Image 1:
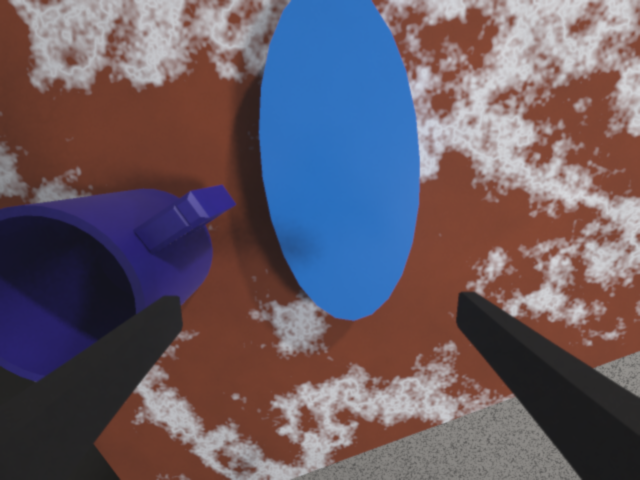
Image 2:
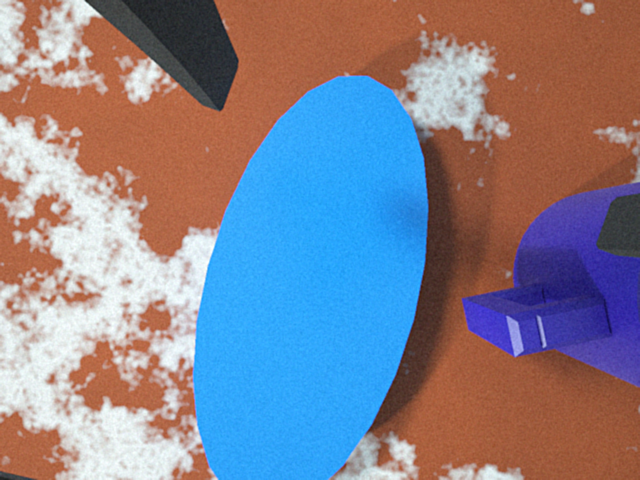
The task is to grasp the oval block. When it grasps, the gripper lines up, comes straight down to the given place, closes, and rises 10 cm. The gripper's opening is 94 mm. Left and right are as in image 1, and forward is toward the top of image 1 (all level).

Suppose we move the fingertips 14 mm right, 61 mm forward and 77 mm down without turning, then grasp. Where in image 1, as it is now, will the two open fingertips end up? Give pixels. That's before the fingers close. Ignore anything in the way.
(257, 140) and (433, 138)

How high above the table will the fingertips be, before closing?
6 mm

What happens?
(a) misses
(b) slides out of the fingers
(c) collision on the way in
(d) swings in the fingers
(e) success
e
